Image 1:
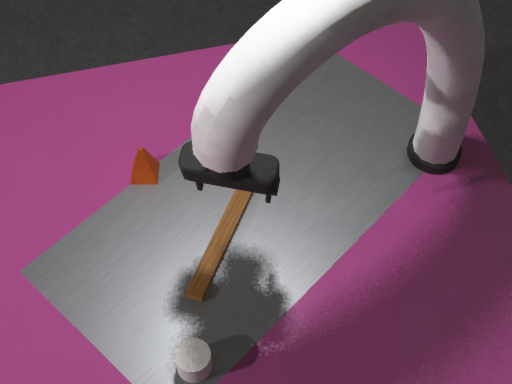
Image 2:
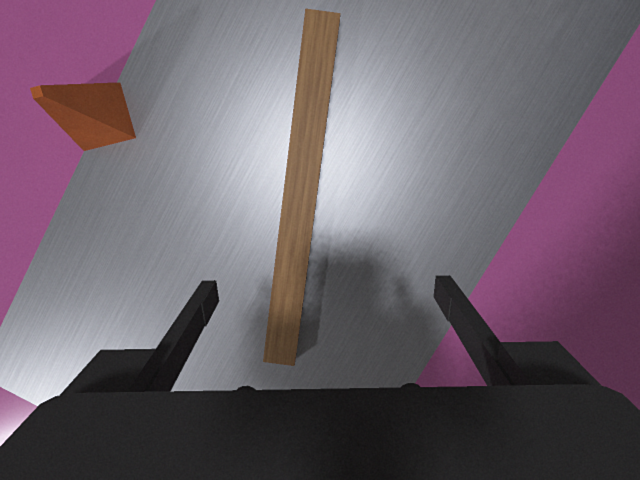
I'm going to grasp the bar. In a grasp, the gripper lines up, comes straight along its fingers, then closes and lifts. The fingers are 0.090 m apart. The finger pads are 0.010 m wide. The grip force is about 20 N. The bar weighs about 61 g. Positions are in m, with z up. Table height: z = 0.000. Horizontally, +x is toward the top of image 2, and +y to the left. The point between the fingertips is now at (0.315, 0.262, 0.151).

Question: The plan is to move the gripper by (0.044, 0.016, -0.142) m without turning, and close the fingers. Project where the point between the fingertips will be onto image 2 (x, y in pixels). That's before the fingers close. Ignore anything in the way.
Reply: (305, 191)

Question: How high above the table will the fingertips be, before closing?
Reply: 0.009 m

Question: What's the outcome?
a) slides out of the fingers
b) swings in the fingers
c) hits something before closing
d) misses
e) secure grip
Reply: e
